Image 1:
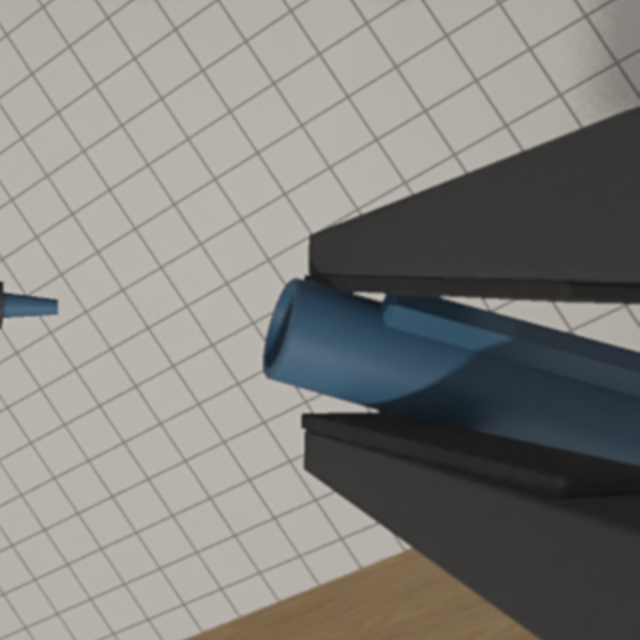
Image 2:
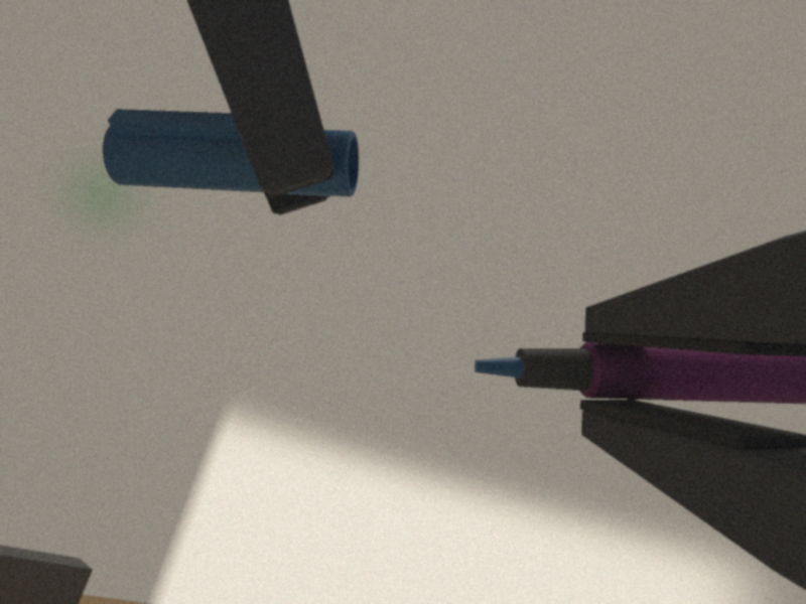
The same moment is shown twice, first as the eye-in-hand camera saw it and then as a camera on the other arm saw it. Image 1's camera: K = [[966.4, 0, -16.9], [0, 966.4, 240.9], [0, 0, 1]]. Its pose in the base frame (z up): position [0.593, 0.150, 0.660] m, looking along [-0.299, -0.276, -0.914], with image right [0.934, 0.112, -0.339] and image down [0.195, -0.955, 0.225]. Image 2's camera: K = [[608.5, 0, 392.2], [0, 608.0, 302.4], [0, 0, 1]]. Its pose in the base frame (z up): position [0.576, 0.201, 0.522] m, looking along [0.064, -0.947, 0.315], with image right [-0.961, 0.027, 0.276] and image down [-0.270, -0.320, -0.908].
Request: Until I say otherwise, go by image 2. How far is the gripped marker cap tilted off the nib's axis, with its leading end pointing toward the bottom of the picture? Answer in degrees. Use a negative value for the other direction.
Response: +1
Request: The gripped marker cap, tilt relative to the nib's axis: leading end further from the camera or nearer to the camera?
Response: Nearer
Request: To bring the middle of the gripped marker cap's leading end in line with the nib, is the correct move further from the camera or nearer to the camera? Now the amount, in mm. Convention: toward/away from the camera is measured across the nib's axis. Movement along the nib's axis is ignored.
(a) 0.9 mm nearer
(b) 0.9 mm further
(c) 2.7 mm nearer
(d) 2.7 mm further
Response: c
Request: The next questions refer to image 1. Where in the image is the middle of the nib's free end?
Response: (58, 307)
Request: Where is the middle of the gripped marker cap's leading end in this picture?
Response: (278, 327)
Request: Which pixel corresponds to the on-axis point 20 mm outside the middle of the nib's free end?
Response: (217, 312)
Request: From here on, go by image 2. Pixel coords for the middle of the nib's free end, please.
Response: (475, 366)
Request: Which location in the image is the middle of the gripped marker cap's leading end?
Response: (353, 164)
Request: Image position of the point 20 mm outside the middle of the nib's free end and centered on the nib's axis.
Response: (347, 361)
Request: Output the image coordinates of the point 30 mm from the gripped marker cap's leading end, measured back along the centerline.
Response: (169, 156)
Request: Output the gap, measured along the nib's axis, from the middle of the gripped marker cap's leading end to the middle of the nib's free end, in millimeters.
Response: 20.5 mm
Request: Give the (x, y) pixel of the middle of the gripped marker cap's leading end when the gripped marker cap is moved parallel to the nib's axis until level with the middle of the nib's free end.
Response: (483, 173)
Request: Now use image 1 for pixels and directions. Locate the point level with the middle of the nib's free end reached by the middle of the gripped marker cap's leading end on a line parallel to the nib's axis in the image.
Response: (61, 319)
